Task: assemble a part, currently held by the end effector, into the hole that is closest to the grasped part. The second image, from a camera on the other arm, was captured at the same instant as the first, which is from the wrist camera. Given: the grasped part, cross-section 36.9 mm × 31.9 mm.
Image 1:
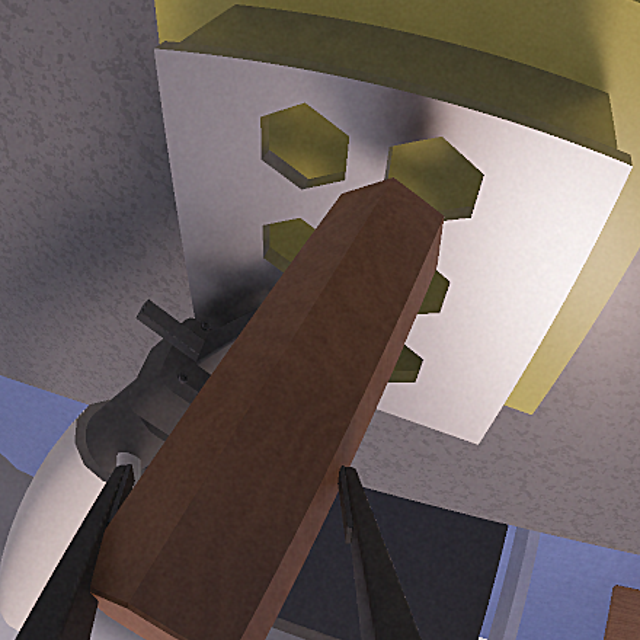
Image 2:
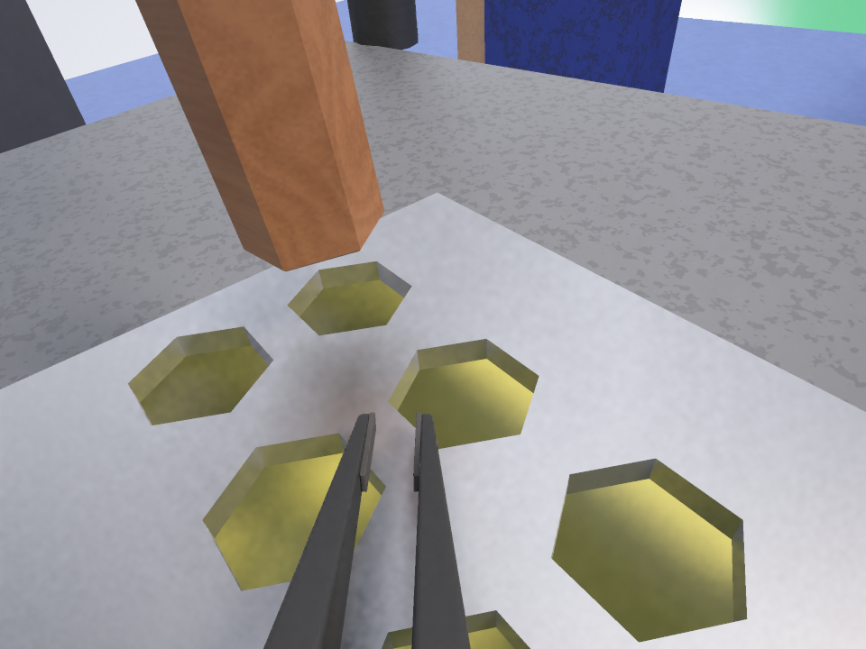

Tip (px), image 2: [316, 232]
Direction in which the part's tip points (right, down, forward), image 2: [0.15, 0.76, 0.63]

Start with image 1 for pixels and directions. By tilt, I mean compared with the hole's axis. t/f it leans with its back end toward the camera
true

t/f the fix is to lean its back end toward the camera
false
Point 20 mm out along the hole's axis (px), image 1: [418, 216]

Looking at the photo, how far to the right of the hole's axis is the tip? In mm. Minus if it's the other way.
-6.6

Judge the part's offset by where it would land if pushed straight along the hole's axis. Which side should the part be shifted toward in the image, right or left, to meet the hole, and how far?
Right, 6.6 mm
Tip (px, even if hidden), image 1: [391, 228]
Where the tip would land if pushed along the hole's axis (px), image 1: [410, 183]

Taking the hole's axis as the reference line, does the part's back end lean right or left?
Left

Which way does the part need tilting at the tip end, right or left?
Left
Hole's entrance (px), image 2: [350, 295]
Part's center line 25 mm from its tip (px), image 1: [364, 275]
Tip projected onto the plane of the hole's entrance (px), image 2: [335, 310]

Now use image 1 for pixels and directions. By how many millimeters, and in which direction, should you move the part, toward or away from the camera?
3.8 mm toward the camera

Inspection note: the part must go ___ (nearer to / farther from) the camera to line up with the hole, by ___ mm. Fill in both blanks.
Nearer to, 3.8 mm
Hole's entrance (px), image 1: [431, 182]
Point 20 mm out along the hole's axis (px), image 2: [337, 237]

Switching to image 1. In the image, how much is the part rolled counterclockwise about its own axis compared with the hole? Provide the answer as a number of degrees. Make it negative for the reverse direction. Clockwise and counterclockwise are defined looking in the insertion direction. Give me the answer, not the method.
+7

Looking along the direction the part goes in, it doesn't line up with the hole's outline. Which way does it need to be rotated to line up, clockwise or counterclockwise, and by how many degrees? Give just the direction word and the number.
clockwise 7

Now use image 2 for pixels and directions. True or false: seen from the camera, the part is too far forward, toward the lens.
True

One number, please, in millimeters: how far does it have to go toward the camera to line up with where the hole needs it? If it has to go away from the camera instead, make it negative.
-5.5 mm
